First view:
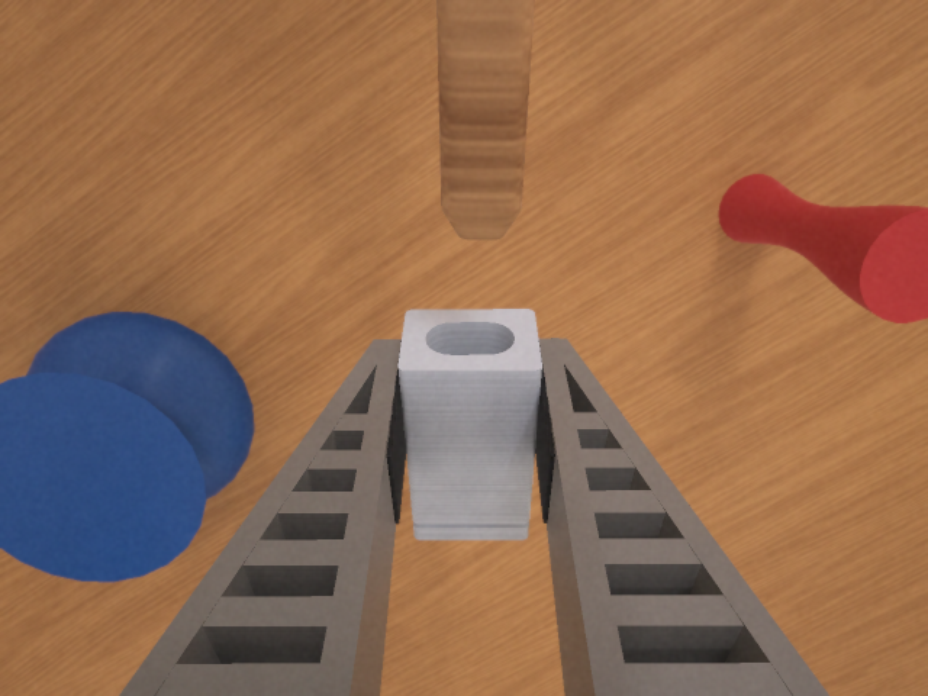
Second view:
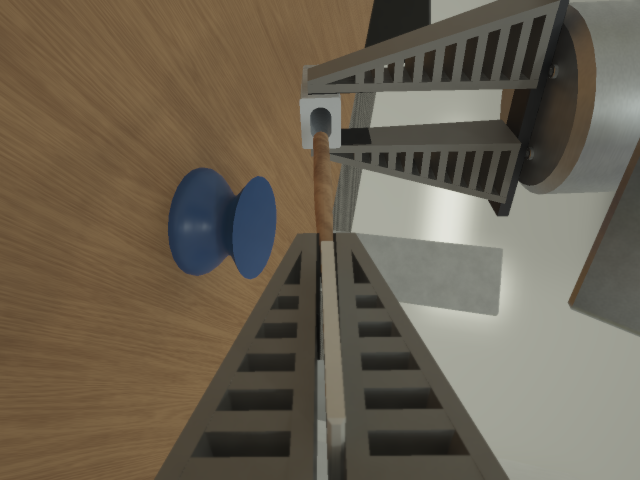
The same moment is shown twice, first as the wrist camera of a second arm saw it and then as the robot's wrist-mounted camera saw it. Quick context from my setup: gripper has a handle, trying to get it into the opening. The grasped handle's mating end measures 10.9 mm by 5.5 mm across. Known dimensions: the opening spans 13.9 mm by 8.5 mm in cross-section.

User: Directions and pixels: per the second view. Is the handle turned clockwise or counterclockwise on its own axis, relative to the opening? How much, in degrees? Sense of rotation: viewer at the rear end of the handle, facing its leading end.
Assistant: clockwise, 1°
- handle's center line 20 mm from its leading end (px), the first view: (483, 85)

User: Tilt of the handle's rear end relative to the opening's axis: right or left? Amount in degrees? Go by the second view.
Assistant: right, 1°
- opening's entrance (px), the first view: (470, 338)
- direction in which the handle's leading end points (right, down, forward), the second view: [-0.02, -0.61, 0.79]
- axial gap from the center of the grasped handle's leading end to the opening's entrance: 18.0 mm
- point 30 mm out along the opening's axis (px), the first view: (468, 149)
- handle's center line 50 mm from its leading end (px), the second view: (324, 220)
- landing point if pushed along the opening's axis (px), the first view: (480, 337)
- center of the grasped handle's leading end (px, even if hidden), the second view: (320, 140)
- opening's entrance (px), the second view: (320, 124)

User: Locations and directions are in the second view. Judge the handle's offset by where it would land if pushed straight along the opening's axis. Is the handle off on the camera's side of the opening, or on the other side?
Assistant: the camera's side

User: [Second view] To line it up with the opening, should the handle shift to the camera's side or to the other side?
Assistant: the other side

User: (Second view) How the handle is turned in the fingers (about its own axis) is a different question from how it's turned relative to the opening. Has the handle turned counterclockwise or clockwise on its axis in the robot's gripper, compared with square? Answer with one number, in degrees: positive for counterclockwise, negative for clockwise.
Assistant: 0

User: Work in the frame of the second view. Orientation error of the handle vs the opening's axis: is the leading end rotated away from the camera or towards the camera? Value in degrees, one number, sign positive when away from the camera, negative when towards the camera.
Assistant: 1

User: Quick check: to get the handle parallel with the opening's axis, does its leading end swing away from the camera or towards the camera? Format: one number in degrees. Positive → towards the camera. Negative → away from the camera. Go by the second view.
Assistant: 1
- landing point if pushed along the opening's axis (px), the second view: (320, 120)
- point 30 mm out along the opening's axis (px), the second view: (320, 160)
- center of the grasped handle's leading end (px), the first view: (480, 234)

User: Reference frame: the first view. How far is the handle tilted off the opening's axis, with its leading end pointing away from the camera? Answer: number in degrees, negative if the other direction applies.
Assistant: 1

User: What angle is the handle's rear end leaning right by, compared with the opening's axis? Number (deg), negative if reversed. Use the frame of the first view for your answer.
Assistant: 1
